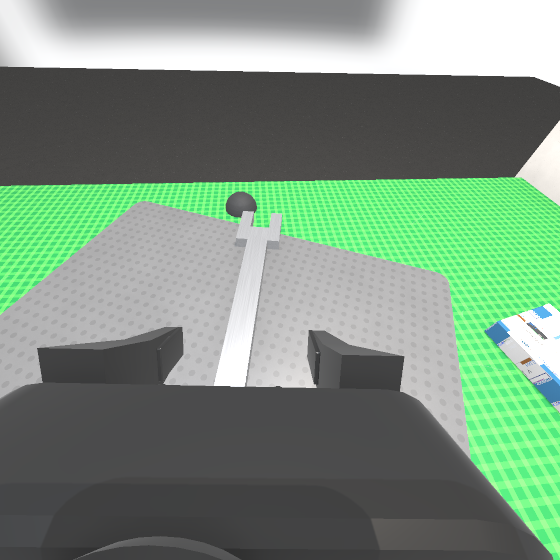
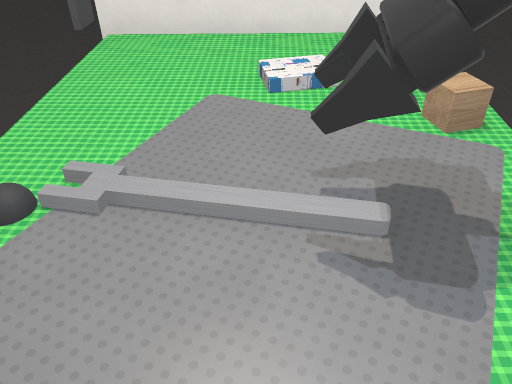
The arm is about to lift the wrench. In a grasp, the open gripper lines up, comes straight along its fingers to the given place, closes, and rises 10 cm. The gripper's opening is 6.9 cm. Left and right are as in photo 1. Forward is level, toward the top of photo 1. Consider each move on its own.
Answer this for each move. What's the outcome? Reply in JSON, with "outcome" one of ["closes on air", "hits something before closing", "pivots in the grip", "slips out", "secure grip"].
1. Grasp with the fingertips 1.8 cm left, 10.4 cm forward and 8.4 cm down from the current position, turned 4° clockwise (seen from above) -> {"outcome": "secure grip"}
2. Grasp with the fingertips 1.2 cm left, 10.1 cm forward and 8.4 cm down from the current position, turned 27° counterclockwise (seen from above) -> {"outcome": "slips out"}
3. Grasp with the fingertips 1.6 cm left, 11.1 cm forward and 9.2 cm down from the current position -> {"outcome": "hits something before closing"}
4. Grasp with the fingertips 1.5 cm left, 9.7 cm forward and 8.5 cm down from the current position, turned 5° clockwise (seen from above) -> {"outcome": "secure grip"}
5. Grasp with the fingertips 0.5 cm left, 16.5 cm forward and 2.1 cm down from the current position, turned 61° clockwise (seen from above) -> {"outcome": "closes on air"}
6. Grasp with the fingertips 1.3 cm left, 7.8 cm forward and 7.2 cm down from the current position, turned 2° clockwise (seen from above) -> {"outcome": "closes on air"}
